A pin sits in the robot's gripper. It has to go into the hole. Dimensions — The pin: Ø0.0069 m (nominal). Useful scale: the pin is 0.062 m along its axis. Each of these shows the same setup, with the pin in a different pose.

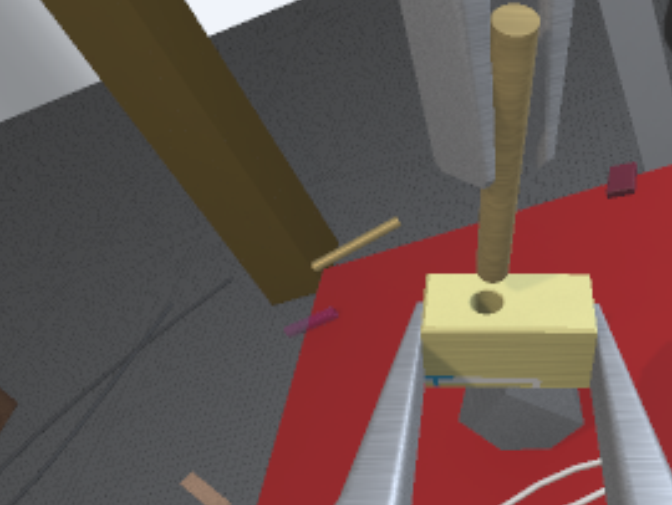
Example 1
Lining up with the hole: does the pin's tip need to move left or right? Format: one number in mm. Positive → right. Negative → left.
-1.3

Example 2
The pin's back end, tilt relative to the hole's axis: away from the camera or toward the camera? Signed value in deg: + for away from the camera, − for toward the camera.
-14.3

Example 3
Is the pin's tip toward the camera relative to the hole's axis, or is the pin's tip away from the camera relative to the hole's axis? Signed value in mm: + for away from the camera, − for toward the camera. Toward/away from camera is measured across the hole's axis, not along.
1.2

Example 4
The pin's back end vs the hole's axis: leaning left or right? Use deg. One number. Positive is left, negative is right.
-2.6
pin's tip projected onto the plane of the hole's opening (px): (492, 297)
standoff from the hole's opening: 8.1 mm

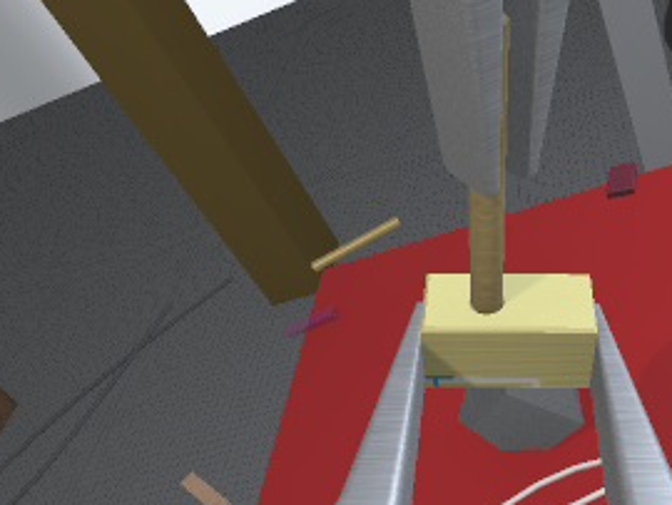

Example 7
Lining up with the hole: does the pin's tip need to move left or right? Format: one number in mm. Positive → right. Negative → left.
-0.1

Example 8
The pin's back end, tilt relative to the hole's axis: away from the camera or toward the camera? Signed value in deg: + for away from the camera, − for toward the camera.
0.0

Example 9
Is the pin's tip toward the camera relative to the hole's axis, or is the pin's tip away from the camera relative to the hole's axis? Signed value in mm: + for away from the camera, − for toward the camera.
-0.1

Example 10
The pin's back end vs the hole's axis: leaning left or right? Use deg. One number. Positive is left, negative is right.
0.0
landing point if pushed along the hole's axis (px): (486, 301)
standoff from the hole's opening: 0.1 mm

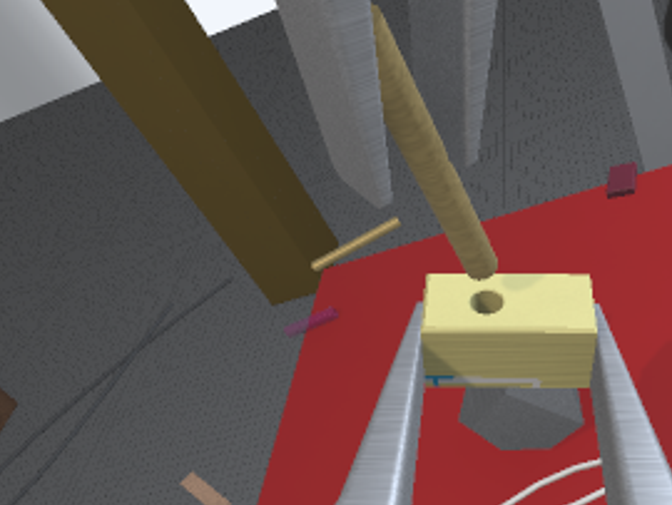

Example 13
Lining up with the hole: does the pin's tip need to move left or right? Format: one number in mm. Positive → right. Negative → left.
0.9

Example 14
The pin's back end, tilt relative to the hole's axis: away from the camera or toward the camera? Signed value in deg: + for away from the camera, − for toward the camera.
-14.2

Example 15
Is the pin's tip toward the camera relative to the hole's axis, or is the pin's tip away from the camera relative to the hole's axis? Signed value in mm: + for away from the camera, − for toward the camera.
-0.9

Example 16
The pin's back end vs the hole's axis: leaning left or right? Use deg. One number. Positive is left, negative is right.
15.9
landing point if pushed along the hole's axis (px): (482, 304)
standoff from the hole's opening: 10.9 mm

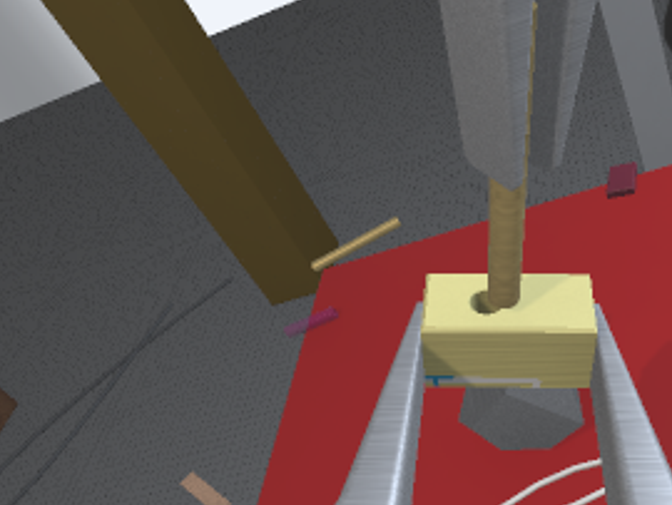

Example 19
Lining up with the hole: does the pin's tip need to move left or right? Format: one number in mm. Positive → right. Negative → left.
-3.7

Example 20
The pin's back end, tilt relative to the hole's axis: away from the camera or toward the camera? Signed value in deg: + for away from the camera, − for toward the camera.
0.5

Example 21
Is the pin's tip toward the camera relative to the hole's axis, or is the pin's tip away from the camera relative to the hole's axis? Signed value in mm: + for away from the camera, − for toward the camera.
-1.7

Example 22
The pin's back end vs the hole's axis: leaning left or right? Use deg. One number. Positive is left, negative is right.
-0.6
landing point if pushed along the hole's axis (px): (503, 307)
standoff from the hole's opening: 2.8 mm

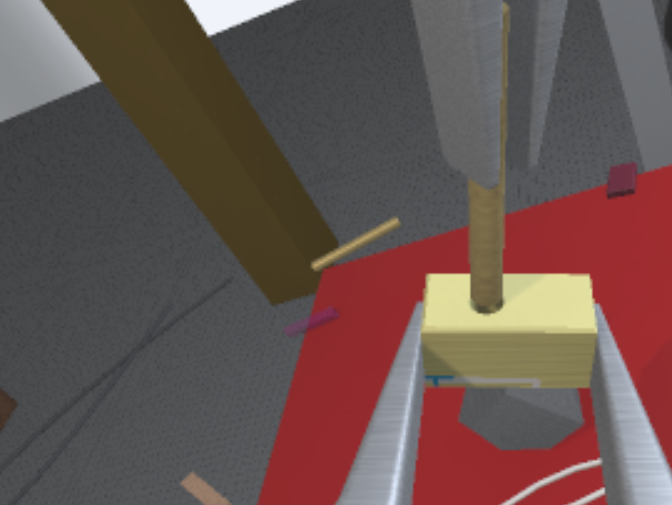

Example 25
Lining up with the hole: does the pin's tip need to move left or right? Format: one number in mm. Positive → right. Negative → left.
0.0

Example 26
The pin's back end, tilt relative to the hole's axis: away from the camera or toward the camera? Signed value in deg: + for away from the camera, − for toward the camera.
0.0

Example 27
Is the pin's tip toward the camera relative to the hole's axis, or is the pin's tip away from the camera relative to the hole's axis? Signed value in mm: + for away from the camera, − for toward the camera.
0.0

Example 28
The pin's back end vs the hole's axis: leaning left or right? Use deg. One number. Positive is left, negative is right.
0.0
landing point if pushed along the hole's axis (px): (486, 301)
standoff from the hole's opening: 1.9 mm

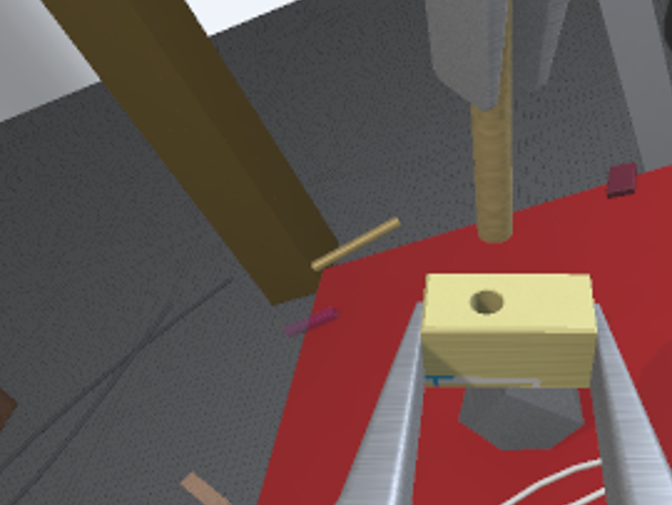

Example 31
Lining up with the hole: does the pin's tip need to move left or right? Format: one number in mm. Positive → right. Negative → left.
-1.7

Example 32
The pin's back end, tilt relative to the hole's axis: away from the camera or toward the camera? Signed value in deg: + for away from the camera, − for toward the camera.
-3.9

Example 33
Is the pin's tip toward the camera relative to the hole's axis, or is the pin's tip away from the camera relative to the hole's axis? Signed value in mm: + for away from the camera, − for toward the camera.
-1.7

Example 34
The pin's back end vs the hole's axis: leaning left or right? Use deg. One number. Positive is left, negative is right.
1.9
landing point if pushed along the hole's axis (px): (494, 307)
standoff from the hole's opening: 20.7 mm

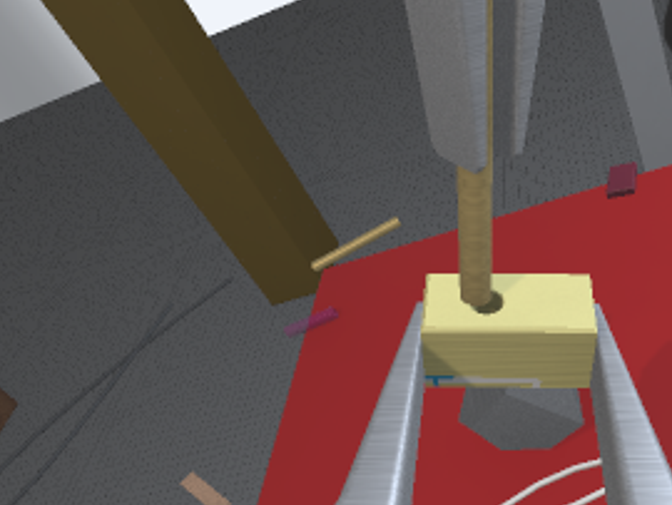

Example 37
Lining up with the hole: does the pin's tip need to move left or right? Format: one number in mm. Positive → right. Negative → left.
2.3

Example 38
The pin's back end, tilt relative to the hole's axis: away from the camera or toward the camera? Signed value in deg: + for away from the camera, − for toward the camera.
8.7

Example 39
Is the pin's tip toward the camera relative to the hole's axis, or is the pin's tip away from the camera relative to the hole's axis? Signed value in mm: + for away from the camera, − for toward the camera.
0.8

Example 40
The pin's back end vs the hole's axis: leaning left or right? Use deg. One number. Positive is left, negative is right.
0.1
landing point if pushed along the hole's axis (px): (475, 298)
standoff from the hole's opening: 0.7 mm

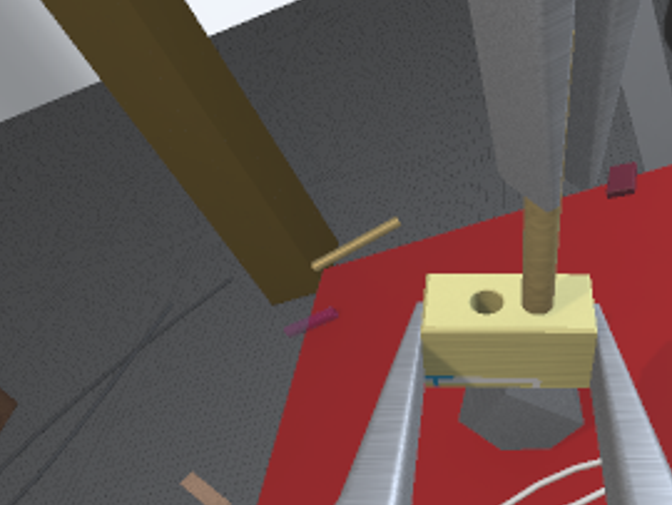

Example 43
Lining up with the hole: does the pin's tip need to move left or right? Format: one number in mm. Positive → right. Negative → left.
-11.0

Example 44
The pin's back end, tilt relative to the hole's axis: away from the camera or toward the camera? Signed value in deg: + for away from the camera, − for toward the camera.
-5.1

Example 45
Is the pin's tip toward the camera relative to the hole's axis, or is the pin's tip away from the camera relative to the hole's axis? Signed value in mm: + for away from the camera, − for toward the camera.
-2.0

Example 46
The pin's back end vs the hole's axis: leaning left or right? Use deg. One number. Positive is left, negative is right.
0.9
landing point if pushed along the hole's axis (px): (537, 309)
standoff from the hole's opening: 2.1 mm
